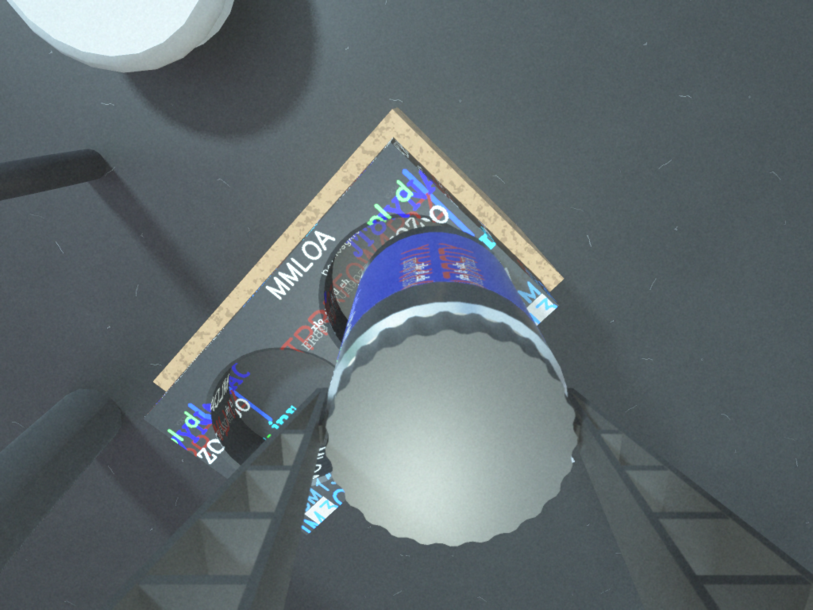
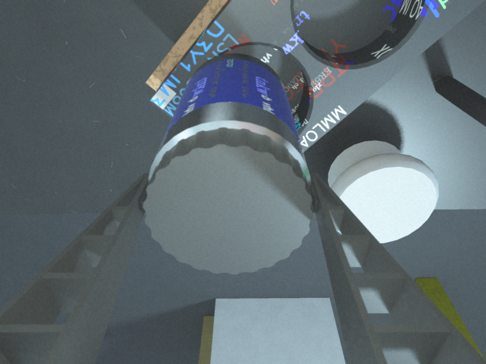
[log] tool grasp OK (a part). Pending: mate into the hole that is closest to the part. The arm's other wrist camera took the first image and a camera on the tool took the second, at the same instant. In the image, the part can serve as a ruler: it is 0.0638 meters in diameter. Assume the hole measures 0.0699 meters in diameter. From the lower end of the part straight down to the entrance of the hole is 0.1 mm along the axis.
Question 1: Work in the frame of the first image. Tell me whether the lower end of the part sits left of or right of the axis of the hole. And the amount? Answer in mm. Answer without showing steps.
Right, 12 mm
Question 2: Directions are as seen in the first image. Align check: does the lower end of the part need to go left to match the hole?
Yes
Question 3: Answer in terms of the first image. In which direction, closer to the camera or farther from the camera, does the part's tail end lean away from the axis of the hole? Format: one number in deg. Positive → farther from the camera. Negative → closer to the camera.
0
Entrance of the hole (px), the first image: (406, 300)
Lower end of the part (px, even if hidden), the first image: (433, 299)
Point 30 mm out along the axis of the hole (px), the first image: (405, 327)
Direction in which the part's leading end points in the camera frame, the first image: [0.00, -0.34, 0.94]
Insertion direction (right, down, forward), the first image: [0.00, -0.34, 0.94]
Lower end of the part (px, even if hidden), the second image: (235, 105)
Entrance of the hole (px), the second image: (254, 104)
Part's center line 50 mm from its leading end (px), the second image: (233, 143)
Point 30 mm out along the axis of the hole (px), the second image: (255, 125)
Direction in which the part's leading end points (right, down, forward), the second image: [0.00, -0.57, 0.82]
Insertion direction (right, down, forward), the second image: [0.00, -0.57, 0.82]
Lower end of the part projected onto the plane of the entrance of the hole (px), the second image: (235, 105)
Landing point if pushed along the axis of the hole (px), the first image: (433, 299)
